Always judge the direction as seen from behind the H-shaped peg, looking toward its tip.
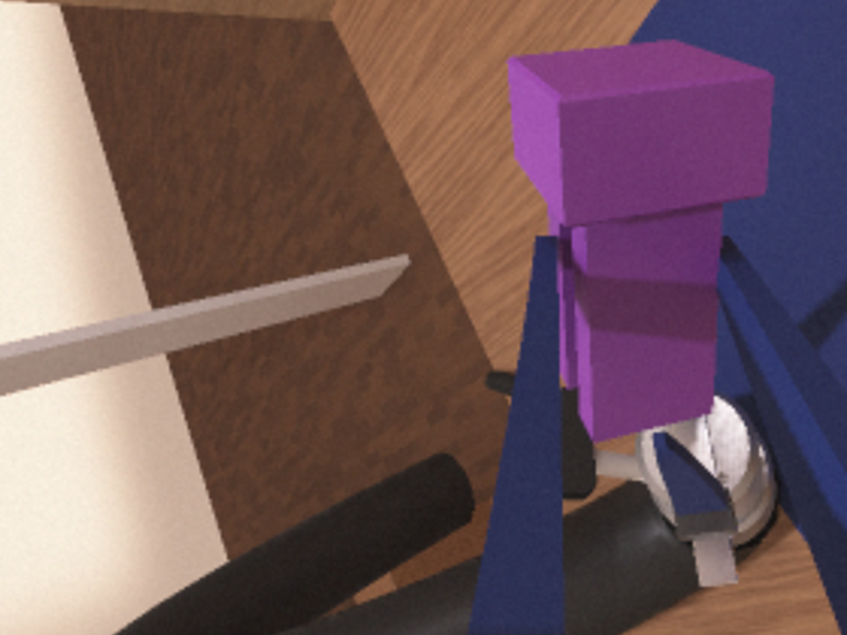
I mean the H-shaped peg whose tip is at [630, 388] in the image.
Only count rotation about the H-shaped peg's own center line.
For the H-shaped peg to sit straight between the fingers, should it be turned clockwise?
yes

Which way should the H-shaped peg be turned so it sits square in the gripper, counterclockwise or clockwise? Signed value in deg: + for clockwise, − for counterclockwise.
15.7
